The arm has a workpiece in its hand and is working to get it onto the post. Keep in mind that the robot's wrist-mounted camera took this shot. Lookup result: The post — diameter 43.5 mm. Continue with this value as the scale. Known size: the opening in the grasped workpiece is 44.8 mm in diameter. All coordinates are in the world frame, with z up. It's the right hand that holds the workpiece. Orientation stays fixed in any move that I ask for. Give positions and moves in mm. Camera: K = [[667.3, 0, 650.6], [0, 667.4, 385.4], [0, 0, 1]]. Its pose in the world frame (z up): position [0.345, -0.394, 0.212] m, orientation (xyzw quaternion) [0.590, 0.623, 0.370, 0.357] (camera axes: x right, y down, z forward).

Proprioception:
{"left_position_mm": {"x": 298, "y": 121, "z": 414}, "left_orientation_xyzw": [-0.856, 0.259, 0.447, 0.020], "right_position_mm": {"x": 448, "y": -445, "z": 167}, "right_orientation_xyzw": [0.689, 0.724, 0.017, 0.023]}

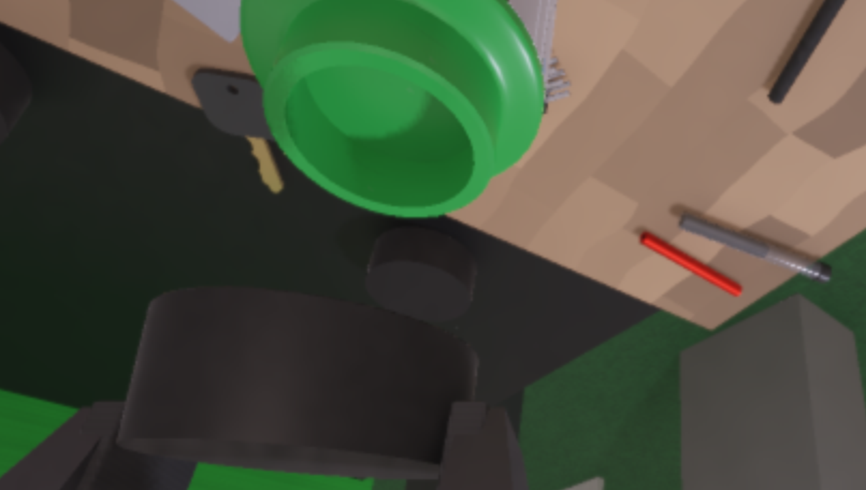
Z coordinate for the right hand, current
167
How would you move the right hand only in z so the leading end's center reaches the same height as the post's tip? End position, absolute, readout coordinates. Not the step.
{"x": 448, "y": -445, "z": 121}
